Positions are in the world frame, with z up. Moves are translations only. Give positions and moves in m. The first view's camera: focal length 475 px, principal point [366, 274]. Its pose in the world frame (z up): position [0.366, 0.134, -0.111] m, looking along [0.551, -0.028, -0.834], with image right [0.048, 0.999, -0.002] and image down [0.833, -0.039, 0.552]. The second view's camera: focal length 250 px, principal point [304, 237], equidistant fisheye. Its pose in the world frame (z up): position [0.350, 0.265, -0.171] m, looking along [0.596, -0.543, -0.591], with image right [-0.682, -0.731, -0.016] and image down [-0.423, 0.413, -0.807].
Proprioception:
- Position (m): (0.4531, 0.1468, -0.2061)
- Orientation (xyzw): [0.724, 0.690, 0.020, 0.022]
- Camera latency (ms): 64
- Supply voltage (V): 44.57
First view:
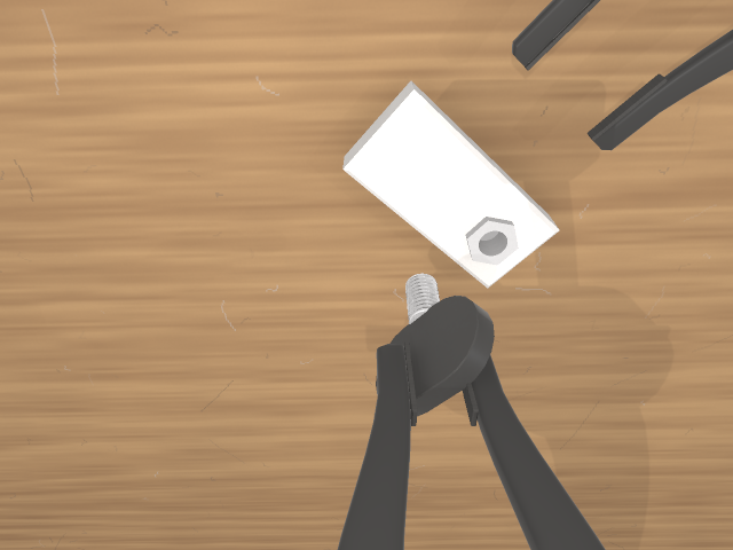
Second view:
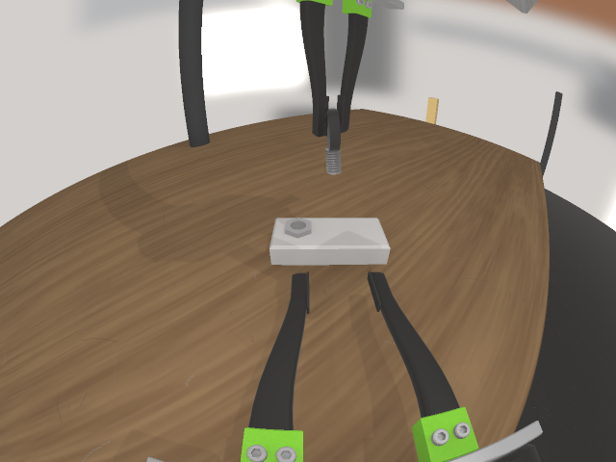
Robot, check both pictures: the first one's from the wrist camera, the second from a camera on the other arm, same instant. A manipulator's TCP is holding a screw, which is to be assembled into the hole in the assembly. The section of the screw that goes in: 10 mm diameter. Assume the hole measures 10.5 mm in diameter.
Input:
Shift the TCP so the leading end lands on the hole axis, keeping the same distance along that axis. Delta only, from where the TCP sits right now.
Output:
(0.0039, 0.0291, 0.0000)
